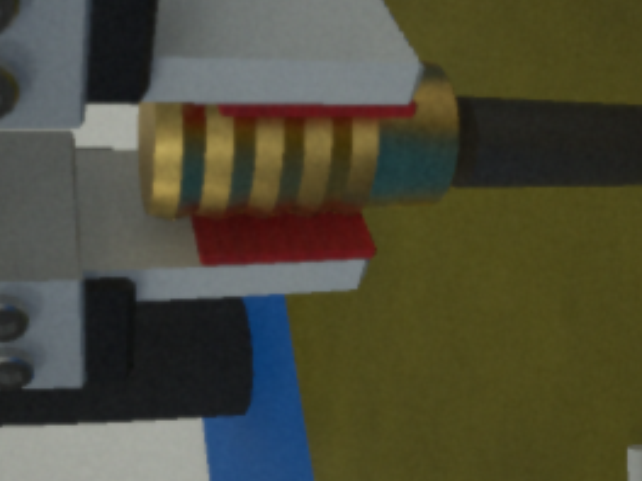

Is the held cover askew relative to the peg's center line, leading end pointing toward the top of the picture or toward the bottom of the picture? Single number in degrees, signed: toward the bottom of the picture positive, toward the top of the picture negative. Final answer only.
-1
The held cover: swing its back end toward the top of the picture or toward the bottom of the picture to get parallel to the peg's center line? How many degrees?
1° up
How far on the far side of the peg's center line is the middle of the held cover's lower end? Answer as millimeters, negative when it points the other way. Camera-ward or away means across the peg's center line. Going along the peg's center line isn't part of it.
+1.1
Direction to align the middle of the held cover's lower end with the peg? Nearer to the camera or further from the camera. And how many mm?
1.1 mm nearer
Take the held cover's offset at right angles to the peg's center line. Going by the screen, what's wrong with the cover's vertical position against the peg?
It's high
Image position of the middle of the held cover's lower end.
(429, 133)
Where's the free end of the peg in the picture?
(457, 142)
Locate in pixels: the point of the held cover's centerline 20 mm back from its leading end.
(256, 133)
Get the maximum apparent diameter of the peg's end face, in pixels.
92
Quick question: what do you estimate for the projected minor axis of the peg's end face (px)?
42
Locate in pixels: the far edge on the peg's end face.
(437, 141)
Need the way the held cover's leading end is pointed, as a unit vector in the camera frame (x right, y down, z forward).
[0.91, 0.00, 0.41]
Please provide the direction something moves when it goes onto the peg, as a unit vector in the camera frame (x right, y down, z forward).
[0.91, 0.02, 0.42]
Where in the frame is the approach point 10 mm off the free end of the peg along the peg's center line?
(375, 140)
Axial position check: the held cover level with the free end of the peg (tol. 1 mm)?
no
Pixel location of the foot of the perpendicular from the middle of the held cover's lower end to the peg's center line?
(433, 141)
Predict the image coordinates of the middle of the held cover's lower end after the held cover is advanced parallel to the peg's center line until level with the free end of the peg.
(452, 134)
